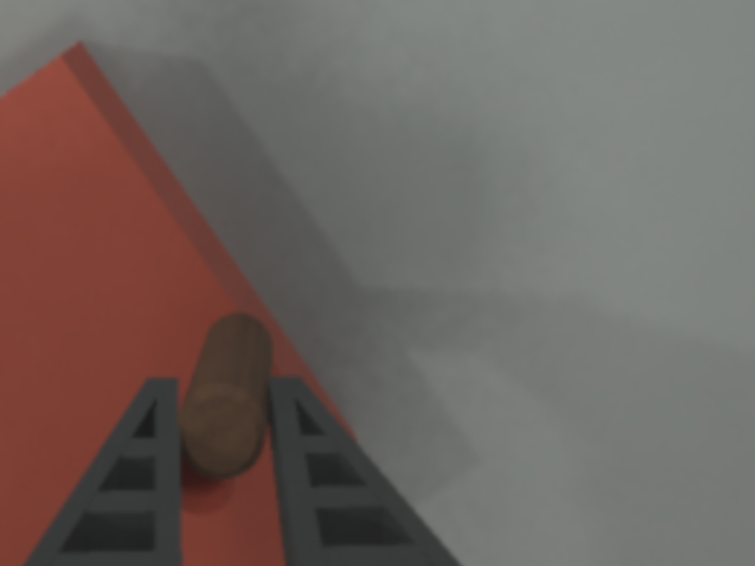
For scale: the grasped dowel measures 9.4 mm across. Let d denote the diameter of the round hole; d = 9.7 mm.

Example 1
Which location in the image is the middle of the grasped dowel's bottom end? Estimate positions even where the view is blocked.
(239, 347)

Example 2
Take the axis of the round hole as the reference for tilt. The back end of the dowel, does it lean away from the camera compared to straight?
No

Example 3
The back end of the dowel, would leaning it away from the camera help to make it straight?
Yes

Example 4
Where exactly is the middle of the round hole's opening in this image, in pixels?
(200, 479)

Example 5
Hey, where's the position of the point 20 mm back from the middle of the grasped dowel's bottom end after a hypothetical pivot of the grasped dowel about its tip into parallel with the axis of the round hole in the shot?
(241, 417)

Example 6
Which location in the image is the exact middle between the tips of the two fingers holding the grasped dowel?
(222, 396)

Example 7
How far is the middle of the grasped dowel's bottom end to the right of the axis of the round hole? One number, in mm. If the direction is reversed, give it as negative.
+5

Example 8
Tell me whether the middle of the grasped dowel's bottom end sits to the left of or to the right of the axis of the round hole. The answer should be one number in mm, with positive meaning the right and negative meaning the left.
+5

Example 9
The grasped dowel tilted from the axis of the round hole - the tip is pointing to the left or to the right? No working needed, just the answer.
right

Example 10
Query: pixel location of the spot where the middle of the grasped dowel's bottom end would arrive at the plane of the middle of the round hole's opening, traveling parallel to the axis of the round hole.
(238, 344)

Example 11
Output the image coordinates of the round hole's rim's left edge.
(165, 479)

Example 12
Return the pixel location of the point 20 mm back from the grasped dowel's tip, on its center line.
(229, 390)

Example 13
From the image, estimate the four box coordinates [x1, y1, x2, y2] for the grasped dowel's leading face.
[211, 318, 266, 375]

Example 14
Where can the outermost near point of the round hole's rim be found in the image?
(200, 444)

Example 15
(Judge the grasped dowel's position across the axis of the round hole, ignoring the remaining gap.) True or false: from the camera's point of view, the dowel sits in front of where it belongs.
True

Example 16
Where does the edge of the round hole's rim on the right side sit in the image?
(236, 480)
